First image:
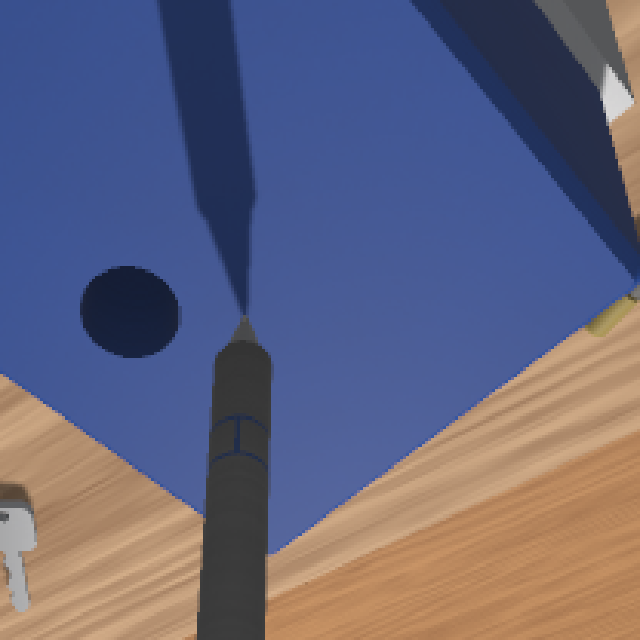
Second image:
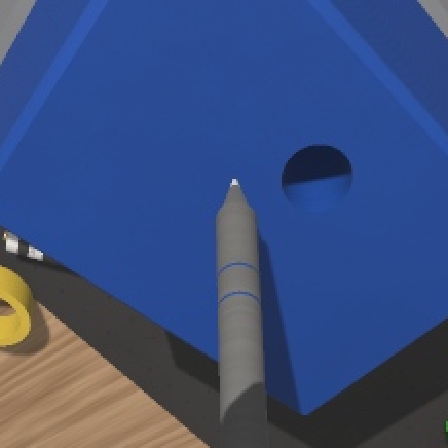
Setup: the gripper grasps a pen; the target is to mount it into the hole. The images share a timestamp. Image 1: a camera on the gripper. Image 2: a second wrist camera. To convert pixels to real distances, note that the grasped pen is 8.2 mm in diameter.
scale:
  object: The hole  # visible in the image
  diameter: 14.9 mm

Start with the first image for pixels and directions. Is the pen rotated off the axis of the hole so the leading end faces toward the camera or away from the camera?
Away
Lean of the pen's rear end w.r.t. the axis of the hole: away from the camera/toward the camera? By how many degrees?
Toward, 2°
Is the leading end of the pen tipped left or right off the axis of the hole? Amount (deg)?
Right, 1°
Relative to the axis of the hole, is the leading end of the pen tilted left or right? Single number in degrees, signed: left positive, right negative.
-1
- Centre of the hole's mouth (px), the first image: (130, 314)
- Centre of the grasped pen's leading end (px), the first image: (245, 317)
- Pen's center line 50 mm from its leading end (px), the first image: (234, 557)
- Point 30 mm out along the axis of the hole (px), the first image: (118, 454)
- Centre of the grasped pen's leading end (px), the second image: (234, 180)
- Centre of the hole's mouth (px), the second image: (316, 179)
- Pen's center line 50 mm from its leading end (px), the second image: (241, 371)
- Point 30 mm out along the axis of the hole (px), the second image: (324, 283)
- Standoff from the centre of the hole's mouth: 0.2 mm
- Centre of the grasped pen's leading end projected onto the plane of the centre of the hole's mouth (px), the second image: (234, 179)
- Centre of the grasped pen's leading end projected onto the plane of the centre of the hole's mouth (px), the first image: (245, 317)
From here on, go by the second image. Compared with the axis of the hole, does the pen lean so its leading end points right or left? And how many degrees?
Left, 1°
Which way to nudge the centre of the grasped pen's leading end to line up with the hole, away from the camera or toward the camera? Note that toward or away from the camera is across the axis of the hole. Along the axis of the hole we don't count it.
Away
